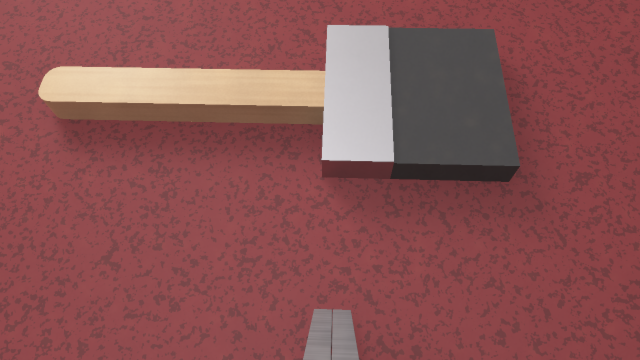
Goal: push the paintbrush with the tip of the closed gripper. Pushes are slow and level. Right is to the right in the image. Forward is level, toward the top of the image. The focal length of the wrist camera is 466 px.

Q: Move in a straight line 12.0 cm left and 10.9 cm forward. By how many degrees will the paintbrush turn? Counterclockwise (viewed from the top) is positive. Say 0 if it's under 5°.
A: -9
